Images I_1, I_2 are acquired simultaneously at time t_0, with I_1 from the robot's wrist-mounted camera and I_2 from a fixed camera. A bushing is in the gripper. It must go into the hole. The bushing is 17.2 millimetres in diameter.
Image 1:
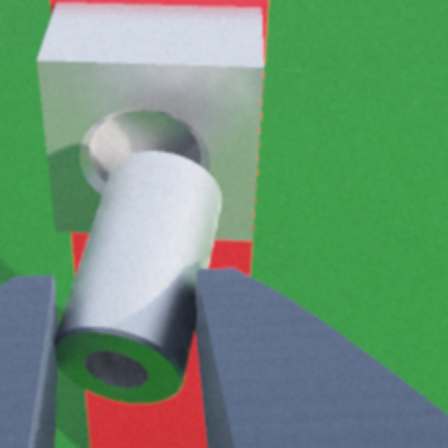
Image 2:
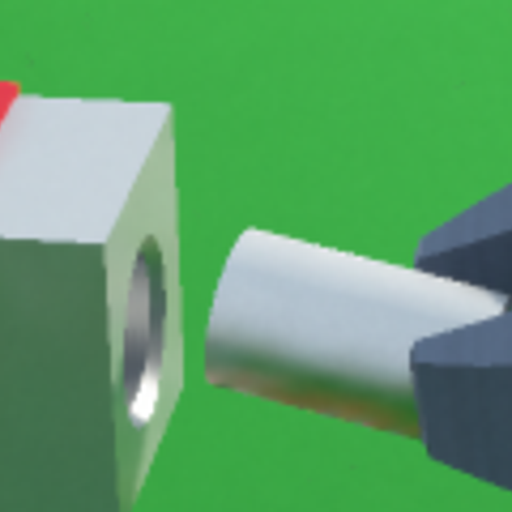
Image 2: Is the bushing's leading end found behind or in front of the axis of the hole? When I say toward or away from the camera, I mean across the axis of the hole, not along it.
behind
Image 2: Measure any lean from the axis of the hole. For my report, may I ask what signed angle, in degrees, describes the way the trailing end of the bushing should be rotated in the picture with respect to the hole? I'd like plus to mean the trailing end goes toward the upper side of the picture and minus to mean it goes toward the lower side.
+10.9°
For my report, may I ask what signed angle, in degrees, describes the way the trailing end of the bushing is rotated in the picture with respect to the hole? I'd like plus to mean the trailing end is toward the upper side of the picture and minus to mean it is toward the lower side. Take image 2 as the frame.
-10.9°
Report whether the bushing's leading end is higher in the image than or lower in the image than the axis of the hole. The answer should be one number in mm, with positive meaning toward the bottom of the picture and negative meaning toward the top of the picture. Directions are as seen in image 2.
-3.3
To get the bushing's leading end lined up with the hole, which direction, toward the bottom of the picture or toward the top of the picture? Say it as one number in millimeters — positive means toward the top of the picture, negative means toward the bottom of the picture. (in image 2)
-3.3
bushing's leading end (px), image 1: [164, 191]
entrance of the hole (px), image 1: [144, 161]
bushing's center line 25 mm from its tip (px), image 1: [124, 338]
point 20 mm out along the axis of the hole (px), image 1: [131, 253]
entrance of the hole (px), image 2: [145, 331]
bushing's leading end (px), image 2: [232, 306]
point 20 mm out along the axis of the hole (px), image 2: [330, 343]
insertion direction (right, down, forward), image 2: [-0.98, -0.07, 0.21]
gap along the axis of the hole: 8.7 mm
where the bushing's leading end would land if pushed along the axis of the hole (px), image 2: [152, 301]
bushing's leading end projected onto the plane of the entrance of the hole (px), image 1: [168, 154]
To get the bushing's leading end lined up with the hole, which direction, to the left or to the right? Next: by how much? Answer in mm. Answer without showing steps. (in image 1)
left, 3.7 mm
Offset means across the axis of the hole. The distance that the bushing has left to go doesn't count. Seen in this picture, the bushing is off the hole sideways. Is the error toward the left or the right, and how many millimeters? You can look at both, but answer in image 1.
Toward the right, 3.7 mm
